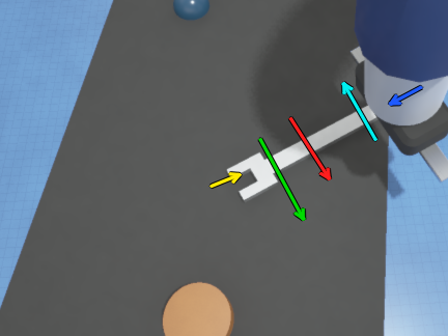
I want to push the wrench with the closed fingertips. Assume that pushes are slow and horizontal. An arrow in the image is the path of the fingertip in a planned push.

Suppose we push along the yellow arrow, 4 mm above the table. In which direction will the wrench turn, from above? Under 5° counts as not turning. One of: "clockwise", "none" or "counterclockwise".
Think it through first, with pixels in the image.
The push goes from (211, 186) to (239, 174).
In the image, it goes mostly right.
The center of mass is at (311, 145).
The push's line passes through the center of mass.
Pushing right, through the center of mass, slides it with almost no turn.
Answer: none
